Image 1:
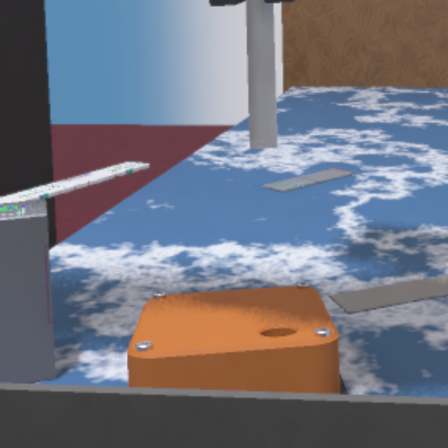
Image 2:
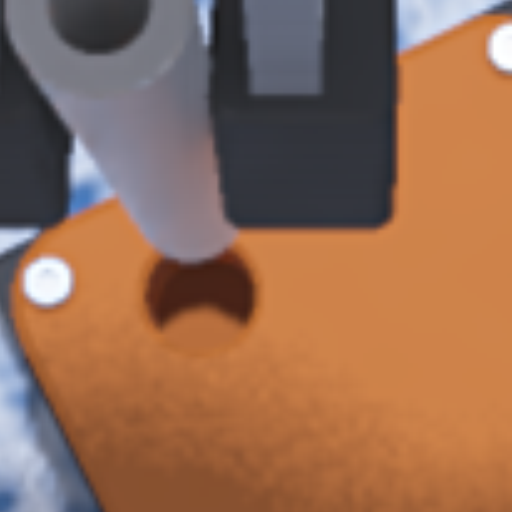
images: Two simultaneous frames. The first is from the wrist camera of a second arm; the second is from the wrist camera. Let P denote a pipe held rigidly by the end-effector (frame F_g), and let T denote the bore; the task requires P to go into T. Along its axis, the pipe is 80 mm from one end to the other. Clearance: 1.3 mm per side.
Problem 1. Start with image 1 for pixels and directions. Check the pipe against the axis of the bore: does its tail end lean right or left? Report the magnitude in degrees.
0 degrees

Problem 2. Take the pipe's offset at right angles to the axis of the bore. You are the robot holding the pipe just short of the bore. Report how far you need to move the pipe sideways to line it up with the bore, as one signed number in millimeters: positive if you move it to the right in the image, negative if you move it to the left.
+2.9 mm

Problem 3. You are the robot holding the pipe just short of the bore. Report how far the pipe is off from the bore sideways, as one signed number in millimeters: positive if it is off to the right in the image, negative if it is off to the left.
-2.9 mm
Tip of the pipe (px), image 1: (263, 147)
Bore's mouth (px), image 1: (278, 330)
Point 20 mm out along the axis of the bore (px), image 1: (276, 267)
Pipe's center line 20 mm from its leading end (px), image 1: (262, 85)
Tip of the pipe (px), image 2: (190, 205)
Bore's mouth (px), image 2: (200, 294)
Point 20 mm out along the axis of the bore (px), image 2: (187, 273)
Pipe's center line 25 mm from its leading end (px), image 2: (171, 163)
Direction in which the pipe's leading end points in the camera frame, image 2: [-0.02, 0.10, 0.99]
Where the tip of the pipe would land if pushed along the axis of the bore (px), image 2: (226, 284)
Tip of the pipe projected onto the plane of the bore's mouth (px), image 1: (268, 331)
